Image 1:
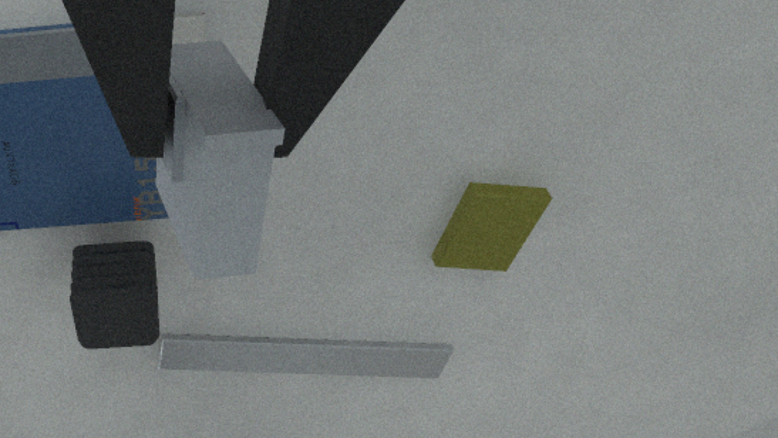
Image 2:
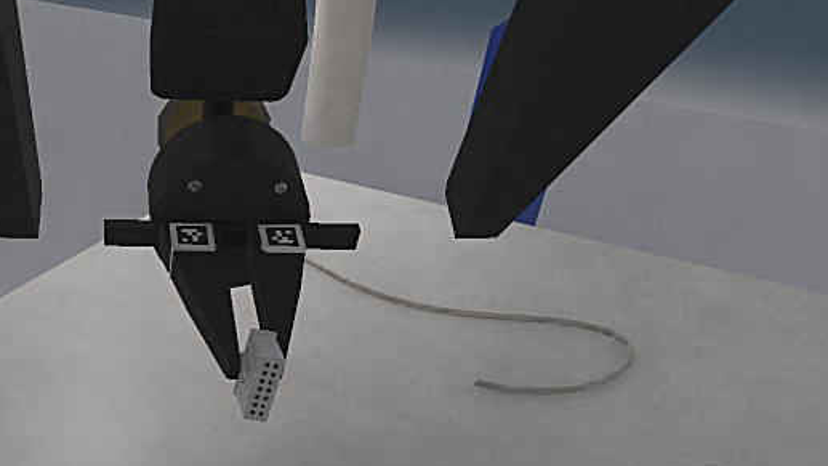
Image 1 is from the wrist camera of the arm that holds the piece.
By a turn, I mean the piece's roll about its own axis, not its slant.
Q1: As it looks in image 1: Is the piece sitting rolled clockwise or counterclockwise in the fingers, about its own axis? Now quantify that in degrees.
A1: counterclockwise, 10.1 deg
